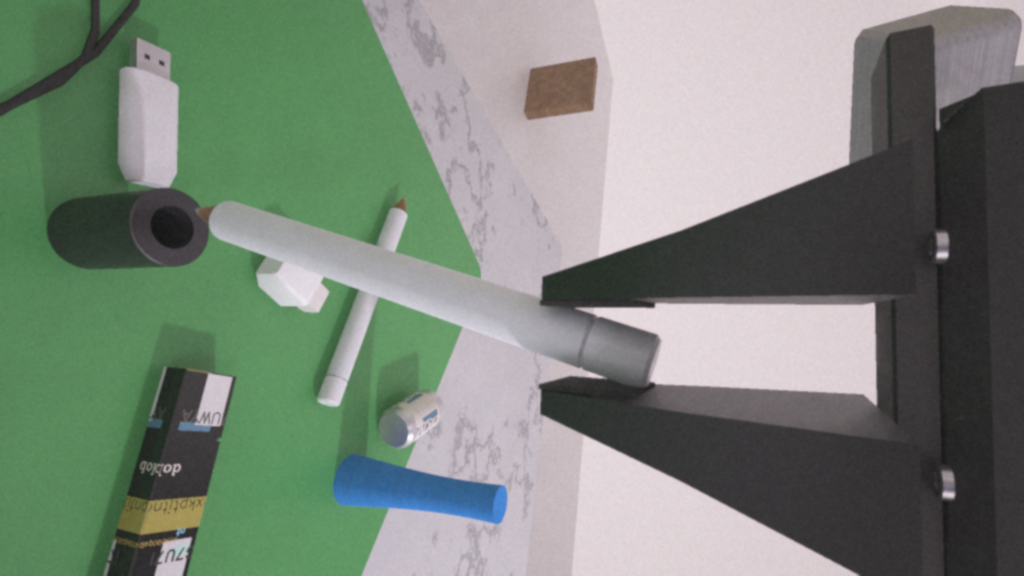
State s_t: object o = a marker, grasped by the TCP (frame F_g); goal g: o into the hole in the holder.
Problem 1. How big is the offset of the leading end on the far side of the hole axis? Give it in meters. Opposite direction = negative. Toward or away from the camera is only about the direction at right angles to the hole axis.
+0.0038
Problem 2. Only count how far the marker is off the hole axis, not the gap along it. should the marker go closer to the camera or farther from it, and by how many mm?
closer to the camera, 3.8 mm
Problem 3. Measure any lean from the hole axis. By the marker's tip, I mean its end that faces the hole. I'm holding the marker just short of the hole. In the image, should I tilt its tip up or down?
Down
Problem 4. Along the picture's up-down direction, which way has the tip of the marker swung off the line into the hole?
Upward
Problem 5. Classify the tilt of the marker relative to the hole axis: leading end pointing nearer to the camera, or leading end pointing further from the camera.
Further
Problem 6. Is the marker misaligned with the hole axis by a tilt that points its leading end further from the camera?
Yes
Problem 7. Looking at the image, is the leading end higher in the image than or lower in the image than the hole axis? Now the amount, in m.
Higher, 0.0047 m
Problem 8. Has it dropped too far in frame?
No
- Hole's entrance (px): [173, 227]
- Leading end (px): [196, 210]
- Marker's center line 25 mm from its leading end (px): [251, 228]
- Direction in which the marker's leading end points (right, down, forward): [-0.89, -0.28, 0.37]
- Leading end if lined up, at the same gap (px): [188, 226]
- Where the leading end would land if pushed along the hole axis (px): [181, 211]
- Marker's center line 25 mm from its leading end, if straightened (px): [254, 204]
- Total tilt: 16.5 degrees
